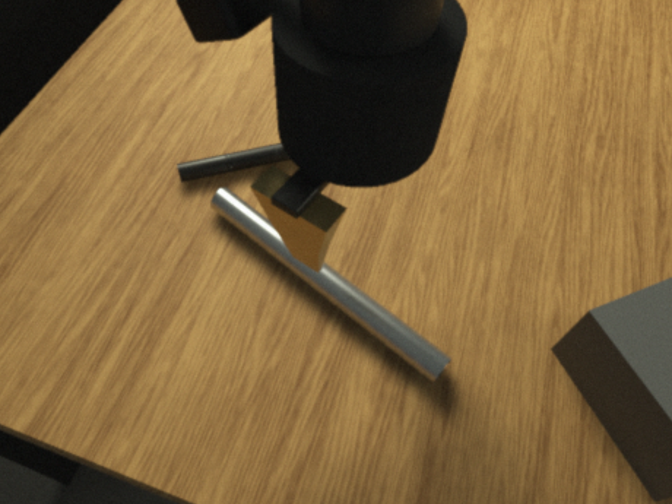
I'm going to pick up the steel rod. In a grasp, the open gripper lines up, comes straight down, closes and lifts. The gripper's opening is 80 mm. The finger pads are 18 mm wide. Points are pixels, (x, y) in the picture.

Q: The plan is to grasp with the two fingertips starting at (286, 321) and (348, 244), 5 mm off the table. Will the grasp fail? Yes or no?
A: No
